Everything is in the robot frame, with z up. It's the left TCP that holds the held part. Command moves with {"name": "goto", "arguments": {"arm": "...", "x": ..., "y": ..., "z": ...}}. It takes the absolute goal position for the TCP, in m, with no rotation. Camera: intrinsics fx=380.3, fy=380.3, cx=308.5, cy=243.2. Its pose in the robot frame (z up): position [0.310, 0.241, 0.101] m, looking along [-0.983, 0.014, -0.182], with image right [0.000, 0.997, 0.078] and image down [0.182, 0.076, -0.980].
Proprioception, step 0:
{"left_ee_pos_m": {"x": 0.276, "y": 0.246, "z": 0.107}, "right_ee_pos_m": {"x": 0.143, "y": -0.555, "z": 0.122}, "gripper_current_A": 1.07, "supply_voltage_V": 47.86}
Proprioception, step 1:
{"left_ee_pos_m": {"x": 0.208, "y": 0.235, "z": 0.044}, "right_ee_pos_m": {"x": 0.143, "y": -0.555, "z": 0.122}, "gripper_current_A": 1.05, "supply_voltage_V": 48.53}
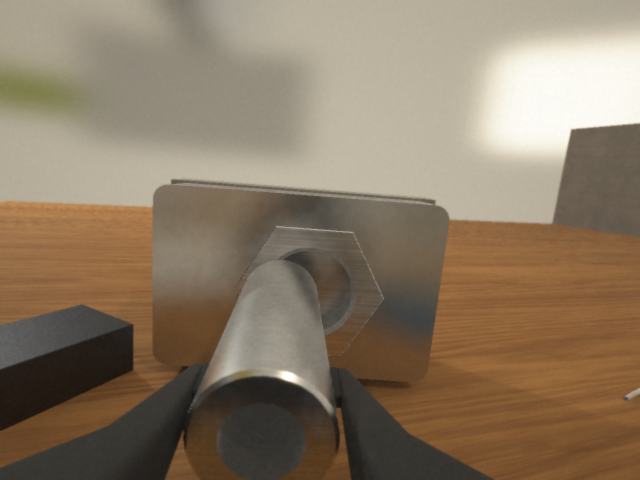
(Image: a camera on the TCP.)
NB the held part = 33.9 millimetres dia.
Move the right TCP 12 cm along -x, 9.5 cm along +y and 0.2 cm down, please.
{"name": "goto", "arguments": {"arm": "right", "x": 0.023, "y": -0.460, "z": 0.120}}
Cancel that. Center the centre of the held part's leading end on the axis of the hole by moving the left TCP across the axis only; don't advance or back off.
{"name": "goto", "arguments": {"arm": "left", "x": 0.208, "y": 0.248, "z": 0.046}}
